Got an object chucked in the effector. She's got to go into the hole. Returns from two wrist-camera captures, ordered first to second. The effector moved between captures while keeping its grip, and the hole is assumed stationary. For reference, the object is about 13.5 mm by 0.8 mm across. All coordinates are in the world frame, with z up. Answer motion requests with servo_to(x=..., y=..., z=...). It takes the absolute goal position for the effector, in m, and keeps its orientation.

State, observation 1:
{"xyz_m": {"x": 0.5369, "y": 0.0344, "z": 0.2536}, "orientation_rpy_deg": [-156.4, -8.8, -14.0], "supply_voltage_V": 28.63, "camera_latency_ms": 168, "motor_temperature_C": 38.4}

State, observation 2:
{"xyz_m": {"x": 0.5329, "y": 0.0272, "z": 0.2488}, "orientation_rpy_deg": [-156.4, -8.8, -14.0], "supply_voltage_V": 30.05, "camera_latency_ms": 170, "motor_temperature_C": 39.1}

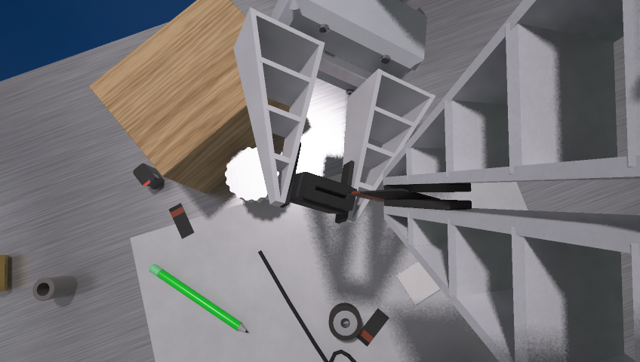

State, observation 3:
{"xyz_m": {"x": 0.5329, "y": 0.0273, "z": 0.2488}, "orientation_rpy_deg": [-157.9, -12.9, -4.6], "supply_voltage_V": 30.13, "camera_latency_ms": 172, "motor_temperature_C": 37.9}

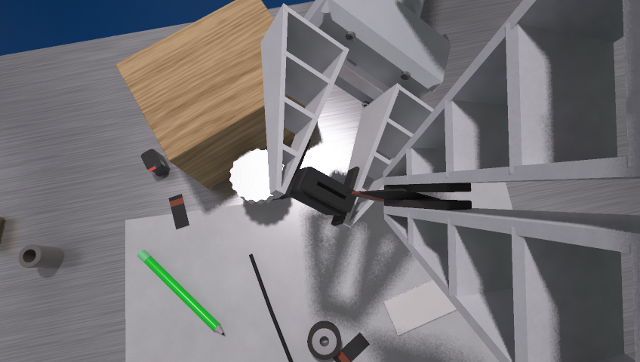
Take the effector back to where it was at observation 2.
servo_to(x=0.5329, y=0.0272, z=0.2488)
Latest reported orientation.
[-157.9, -12.9, -4.6]
